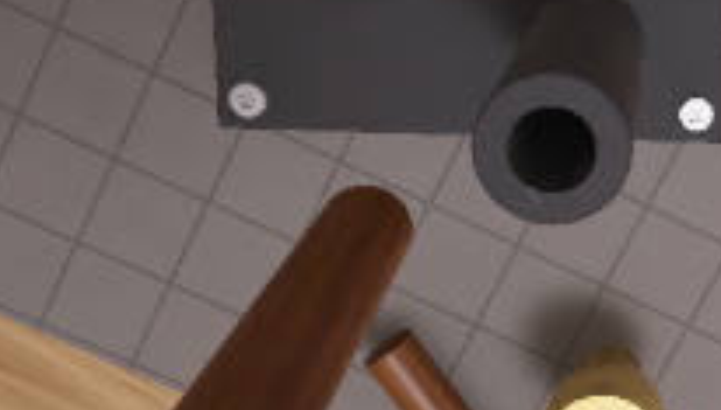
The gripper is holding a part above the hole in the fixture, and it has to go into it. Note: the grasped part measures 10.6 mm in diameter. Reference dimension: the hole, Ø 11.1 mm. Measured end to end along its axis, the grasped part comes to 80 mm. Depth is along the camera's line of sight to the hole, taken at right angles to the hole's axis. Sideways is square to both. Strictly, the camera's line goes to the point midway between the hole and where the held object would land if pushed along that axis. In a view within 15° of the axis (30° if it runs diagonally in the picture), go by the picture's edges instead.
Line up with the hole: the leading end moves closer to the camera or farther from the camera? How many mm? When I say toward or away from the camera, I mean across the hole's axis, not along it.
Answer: closer, 15.9 mm
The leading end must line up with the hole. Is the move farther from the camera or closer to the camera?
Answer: closer
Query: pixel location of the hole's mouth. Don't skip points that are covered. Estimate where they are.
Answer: [551, 150]
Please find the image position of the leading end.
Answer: [366, 228]
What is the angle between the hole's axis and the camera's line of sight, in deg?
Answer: 17.8°
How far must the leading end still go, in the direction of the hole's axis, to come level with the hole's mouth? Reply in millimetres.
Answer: 8.4 mm
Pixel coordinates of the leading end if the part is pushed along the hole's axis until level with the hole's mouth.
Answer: [383, 204]
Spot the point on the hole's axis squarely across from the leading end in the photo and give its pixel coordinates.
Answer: [544, 171]
